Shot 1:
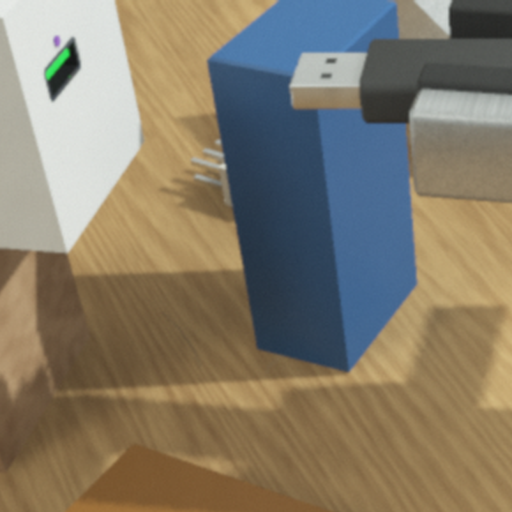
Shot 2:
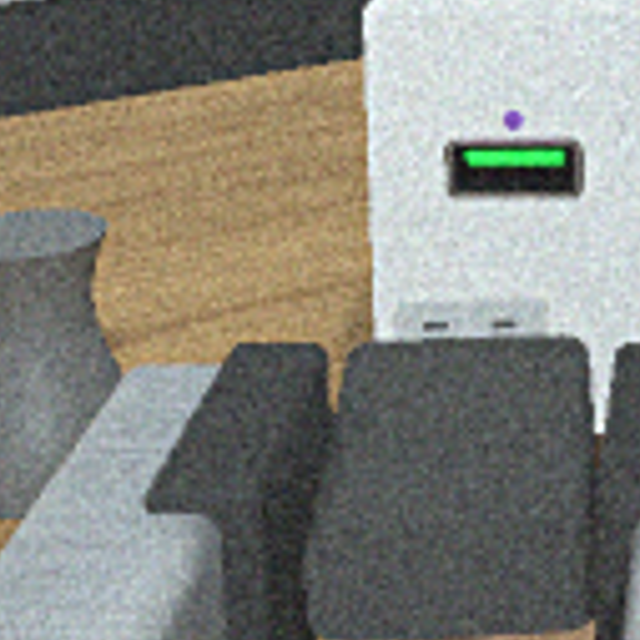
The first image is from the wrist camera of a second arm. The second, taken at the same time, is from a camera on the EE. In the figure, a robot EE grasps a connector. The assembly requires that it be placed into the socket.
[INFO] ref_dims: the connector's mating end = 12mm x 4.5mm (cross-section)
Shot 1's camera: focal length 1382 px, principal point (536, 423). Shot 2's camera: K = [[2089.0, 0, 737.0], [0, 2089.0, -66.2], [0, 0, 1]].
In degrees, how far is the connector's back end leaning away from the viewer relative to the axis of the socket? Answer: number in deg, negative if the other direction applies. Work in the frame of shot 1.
4

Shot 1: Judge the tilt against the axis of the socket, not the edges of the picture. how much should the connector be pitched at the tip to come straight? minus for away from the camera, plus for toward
-4°

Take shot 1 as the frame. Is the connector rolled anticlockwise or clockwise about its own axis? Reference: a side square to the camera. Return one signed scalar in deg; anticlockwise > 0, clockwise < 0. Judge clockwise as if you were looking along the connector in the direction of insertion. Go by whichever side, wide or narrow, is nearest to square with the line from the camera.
27
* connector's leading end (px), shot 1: (297, 80)
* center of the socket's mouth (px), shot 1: (62, 68)
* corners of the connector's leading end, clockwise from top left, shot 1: (301, 52), (304, 76), (293, 109), (289, 85)
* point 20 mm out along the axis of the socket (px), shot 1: (174, 75)
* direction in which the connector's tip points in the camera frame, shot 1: [-1.00, -0.01, 0.04]
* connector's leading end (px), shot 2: (473, 326)
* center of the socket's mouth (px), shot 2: (514, 168)
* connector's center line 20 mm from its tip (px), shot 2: (465, 427)
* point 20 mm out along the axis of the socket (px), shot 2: (491, 236)
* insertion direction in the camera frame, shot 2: [0.00, -0.20, 0.98]
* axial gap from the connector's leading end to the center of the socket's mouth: 41 mm
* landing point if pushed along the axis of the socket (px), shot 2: (524, 168)
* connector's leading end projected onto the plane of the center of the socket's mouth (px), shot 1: (65, 65)

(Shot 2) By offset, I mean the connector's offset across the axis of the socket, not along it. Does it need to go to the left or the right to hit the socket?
left

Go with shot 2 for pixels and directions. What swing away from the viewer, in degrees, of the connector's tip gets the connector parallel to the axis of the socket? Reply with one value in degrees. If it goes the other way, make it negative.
-3

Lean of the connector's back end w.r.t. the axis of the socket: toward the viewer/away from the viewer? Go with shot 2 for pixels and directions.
toward
